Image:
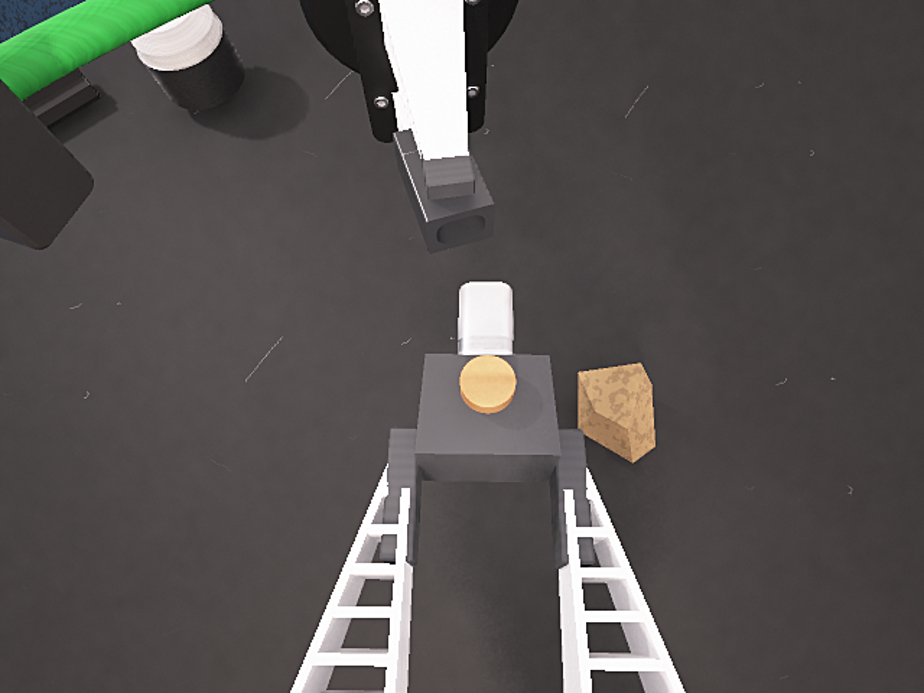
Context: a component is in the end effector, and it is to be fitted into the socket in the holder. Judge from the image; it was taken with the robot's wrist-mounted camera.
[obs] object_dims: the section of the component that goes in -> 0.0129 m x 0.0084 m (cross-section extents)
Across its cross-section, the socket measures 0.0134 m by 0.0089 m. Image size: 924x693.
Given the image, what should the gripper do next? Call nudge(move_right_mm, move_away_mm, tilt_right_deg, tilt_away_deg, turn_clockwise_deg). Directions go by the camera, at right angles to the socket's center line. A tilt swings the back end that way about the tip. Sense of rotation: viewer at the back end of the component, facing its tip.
nudge(0.1, -0.2, 19, 5, 0)

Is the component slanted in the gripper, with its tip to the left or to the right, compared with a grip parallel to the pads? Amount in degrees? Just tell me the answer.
0 deg
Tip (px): (485, 290)
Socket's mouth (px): (461, 229)
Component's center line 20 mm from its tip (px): (485, 365)
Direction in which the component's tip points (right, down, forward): [0.02, -0.88, 0.47]
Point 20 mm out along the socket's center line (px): (486, 292)
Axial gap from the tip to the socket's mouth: 19 mm
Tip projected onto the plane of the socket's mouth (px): (461, 230)
